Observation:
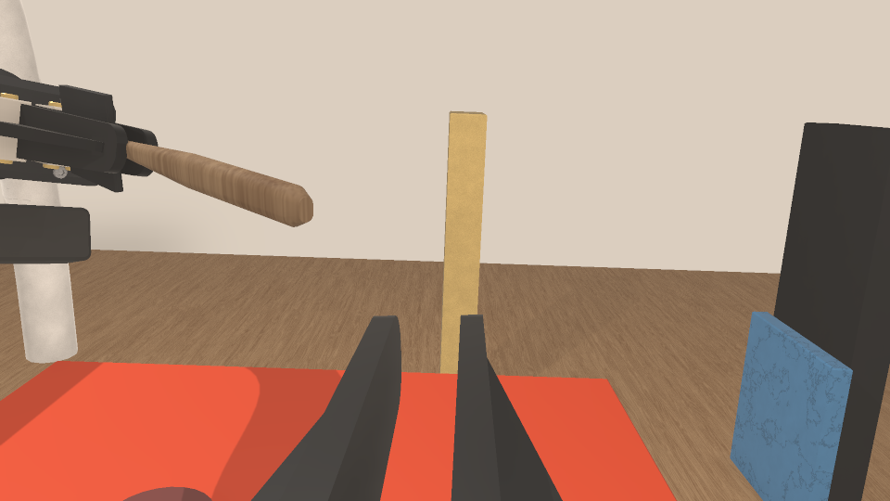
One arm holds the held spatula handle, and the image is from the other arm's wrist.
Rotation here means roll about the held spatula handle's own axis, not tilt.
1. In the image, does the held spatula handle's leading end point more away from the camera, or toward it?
toward

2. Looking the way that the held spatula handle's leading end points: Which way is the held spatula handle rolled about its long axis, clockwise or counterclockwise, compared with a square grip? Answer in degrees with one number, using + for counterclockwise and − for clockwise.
-14
